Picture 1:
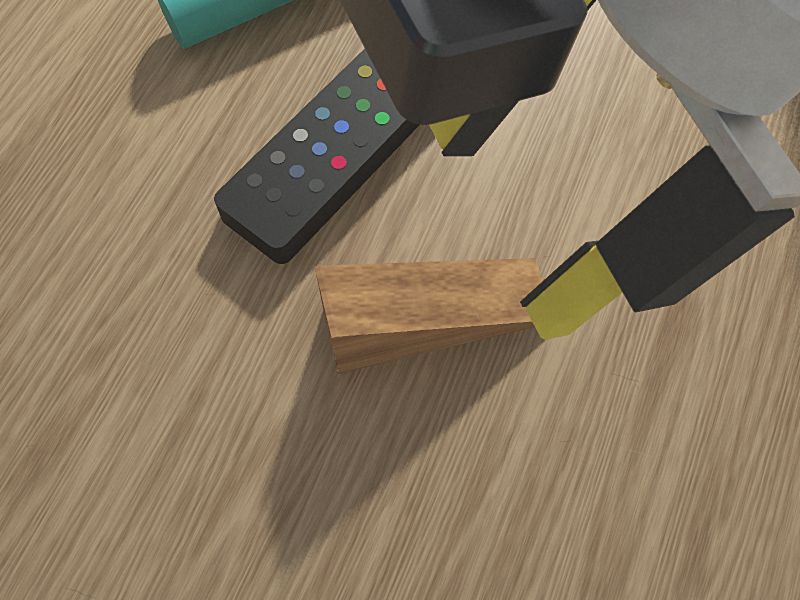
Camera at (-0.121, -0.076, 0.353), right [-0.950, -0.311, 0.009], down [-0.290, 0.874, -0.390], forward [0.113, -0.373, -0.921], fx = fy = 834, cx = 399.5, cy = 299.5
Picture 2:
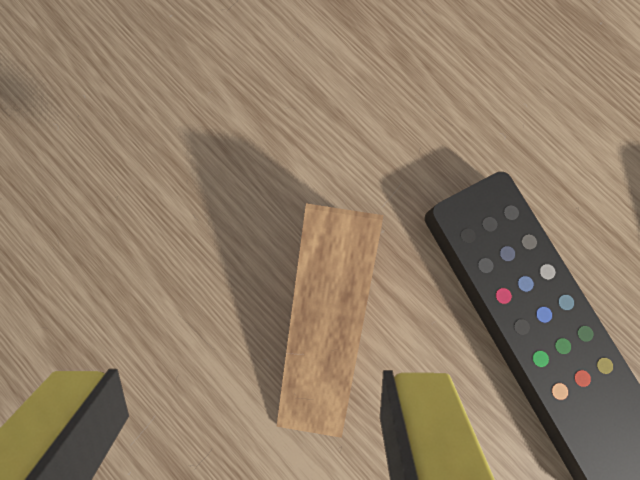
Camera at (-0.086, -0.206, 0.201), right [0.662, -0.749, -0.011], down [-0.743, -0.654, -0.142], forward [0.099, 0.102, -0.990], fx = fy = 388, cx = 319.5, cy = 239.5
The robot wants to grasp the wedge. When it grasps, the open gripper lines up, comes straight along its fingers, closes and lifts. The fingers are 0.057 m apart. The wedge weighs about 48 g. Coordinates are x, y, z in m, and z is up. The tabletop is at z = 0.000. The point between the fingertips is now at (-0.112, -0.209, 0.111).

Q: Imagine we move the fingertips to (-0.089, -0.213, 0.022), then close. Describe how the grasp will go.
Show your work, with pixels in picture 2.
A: Open fingertips: (267, 309) and (393, 309)
Their height above the table: 0.022 m
Way in: clear.
The fingers overlap it by 0.008 m from their tips.
Width at the pads: 0.033 m
Once gripped, the pads press on it about 5° from head-on.
Weight: about 48 g
Center of mass: (330, 296)
The pads can hold that.
Answer: It's held firmly, and lifts cleanly.

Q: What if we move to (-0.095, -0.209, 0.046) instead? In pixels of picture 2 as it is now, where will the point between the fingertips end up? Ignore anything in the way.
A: (313, 316)

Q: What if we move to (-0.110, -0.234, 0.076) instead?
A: (340, 417)

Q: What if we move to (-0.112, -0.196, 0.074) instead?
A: (244, 336)

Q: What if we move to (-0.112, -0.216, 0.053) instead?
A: (296, 368)

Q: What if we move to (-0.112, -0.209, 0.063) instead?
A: (277, 358)

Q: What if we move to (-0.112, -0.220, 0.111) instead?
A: (290, 428)

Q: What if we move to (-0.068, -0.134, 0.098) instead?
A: (174, 79)

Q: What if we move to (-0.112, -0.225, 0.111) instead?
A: (306, 443)
